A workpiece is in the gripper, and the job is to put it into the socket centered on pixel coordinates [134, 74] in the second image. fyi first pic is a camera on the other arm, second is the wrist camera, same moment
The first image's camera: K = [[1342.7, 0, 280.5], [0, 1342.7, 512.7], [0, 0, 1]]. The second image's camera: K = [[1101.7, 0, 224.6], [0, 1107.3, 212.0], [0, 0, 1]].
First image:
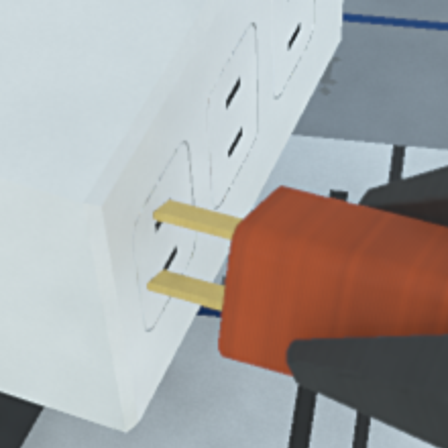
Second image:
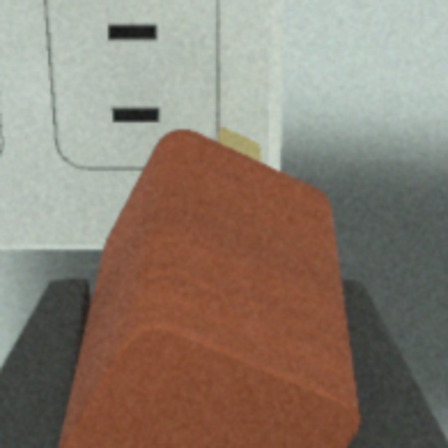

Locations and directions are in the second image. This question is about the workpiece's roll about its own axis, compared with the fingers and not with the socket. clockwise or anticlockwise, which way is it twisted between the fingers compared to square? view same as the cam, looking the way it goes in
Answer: clockwise
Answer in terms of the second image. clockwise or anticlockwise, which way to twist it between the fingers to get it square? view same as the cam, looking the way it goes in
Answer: anticlockwise
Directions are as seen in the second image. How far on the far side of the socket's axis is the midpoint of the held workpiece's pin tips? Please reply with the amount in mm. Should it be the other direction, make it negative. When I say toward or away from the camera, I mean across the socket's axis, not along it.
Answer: 12
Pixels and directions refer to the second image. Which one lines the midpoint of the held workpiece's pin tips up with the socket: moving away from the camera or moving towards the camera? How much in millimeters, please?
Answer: 12 mm towards
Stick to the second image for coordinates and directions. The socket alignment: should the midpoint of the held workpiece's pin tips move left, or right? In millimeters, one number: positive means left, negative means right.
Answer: 14
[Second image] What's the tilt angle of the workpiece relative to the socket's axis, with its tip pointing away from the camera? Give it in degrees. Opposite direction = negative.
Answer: -1
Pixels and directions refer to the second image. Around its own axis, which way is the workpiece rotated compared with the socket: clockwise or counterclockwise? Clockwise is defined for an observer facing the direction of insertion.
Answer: clockwise
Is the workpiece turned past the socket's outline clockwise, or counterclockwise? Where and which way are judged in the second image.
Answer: clockwise
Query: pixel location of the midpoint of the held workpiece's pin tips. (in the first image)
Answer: [156, 244]
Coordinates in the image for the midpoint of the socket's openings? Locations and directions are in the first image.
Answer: [166, 239]
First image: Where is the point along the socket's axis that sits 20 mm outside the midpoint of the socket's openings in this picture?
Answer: [268, 269]
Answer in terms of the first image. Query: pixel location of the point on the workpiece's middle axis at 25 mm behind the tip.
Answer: [295, 282]
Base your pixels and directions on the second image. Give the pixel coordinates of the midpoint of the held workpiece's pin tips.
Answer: [219, 172]
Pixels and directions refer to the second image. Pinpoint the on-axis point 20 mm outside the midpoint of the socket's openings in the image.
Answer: [122, 127]
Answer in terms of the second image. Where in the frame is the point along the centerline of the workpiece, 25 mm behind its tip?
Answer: [214, 260]
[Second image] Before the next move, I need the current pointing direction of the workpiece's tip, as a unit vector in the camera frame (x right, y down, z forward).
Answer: [0.02, -0.48, 0.88]
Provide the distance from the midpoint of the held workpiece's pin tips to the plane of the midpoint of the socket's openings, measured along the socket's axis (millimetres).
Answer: 5
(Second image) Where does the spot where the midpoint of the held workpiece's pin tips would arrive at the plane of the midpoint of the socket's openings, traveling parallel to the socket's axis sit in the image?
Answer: [219, 159]
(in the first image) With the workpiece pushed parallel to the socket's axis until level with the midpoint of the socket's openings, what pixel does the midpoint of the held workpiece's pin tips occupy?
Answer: [130, 236]
